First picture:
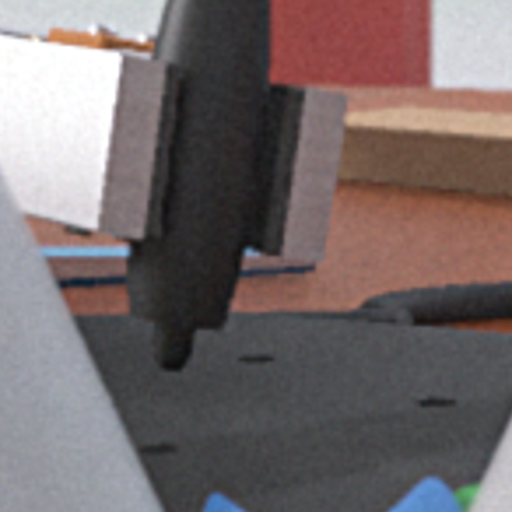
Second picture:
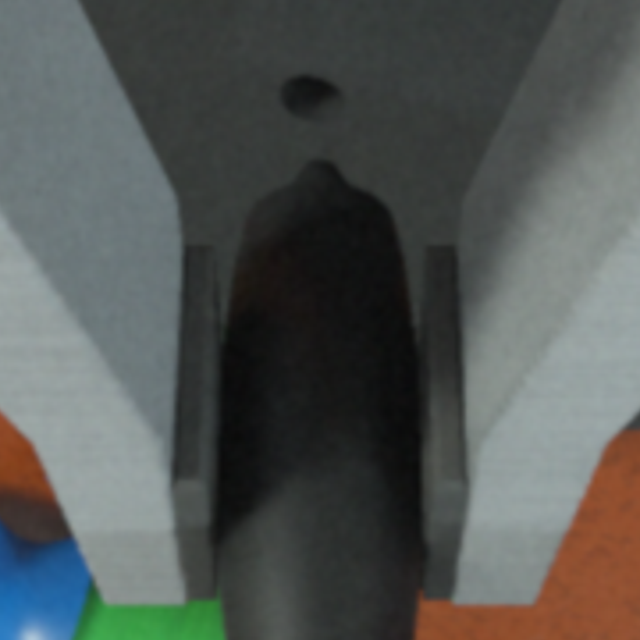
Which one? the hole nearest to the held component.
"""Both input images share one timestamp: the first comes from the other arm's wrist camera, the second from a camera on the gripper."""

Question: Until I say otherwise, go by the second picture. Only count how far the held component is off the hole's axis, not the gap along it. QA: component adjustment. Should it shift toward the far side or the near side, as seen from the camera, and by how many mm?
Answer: Far side, 2 mm

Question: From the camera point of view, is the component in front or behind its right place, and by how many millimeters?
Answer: In front, 2 mm

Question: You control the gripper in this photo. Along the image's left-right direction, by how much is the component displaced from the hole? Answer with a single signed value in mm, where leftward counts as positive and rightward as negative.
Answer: -2 mm

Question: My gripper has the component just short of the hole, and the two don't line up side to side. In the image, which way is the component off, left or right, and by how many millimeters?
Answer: Right, 2 mm

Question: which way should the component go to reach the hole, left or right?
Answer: left

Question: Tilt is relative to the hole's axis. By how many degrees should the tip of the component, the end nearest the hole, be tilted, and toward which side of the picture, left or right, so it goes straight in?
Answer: 12° to the right

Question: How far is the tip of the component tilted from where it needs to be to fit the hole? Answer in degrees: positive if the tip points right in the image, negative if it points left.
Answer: -12°
